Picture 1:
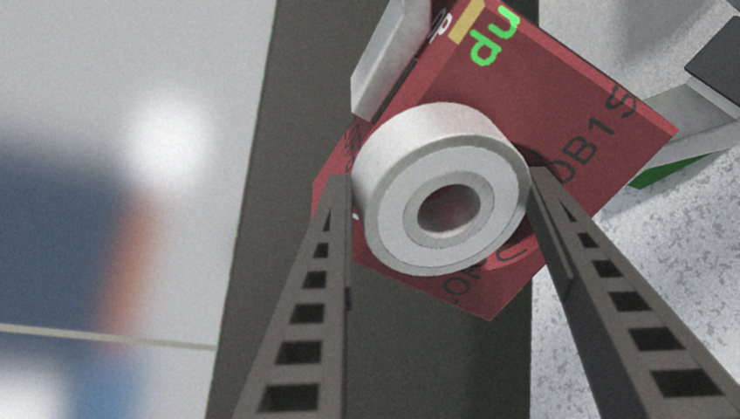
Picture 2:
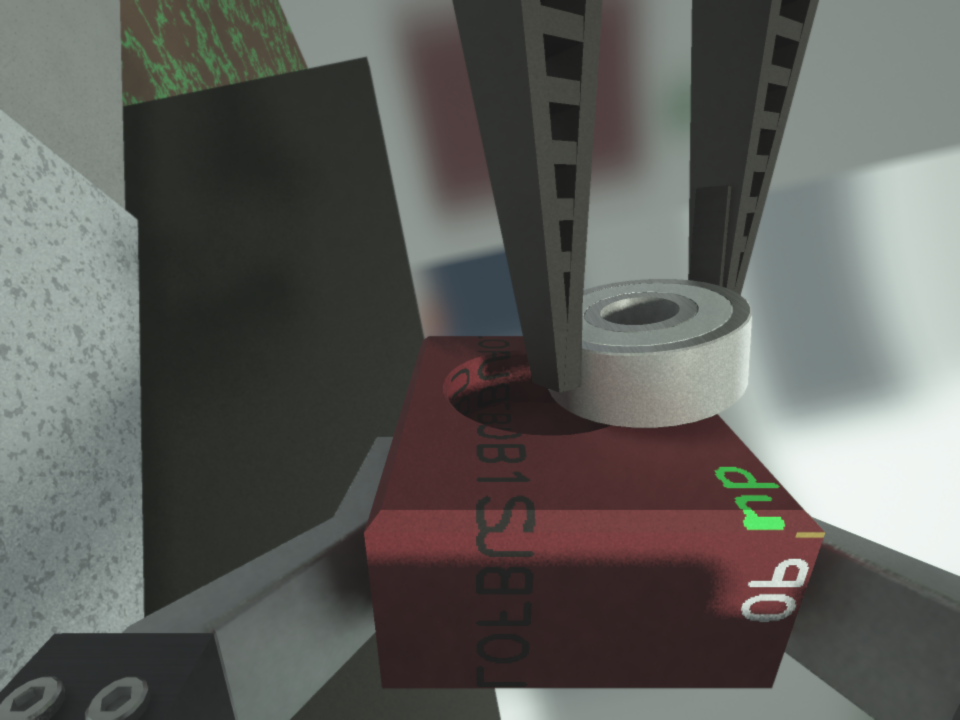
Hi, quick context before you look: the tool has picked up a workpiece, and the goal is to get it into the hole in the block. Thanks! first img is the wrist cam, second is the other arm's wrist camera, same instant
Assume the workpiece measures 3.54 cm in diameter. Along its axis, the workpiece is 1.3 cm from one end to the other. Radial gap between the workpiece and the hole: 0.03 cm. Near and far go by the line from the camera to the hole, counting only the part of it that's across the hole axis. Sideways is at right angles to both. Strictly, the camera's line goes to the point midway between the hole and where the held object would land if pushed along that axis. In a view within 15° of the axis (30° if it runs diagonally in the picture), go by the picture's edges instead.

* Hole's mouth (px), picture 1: [486, 211]
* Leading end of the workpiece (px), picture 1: [428, 177]
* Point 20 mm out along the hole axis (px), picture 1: [510, 264]
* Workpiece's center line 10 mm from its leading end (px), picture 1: [444, 203]
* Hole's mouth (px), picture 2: [538, 385]
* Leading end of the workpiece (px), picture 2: [641, 374]
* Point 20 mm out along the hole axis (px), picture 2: [543, 285]
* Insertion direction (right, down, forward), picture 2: [0.00, 0.92, 0.39]
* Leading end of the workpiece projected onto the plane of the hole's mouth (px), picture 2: [639, 390]
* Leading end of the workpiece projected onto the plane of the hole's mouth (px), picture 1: [426, 169]

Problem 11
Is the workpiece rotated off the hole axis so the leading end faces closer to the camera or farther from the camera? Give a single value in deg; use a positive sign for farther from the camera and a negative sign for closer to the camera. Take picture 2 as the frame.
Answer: 5

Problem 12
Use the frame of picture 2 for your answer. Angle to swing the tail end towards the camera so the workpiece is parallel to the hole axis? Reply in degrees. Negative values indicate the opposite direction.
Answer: -5

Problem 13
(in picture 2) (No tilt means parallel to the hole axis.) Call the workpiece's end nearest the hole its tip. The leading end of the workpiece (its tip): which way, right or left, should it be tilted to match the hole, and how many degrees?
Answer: Left, 9°

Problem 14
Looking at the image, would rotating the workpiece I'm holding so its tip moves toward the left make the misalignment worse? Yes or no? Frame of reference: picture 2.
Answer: No
